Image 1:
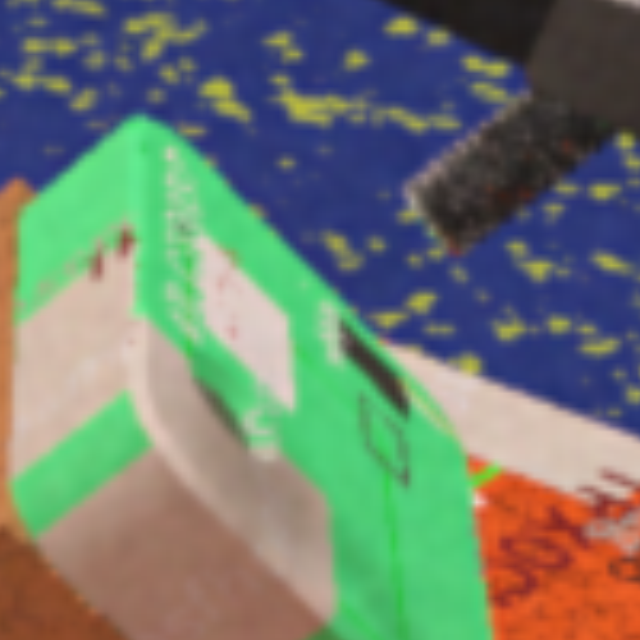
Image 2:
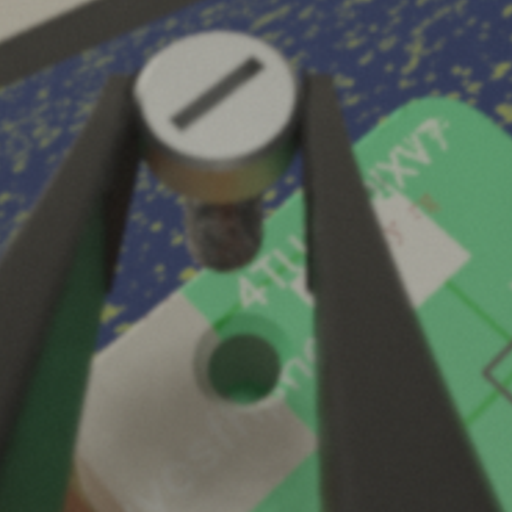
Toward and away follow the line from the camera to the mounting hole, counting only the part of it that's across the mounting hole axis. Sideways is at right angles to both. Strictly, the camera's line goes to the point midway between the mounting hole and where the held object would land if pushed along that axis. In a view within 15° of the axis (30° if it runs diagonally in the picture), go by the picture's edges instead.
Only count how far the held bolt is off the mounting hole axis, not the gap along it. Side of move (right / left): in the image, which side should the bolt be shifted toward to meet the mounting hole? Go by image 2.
Right

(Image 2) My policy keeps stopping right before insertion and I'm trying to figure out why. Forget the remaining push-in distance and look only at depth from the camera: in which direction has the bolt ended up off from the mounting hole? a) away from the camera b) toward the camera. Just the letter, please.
a

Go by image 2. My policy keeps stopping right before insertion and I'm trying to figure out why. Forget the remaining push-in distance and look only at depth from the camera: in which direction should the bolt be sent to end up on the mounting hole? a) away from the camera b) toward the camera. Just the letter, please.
b
